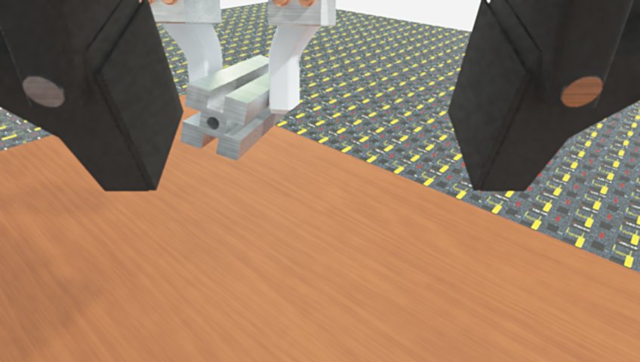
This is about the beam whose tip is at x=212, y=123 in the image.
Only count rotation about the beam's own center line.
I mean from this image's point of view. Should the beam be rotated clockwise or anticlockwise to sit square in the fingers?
Anticlockwise
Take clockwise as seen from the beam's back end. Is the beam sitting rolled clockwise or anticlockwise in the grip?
Anticlockwise
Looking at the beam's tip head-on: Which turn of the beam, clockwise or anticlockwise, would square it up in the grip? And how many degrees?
14.8 deg anticlockwise
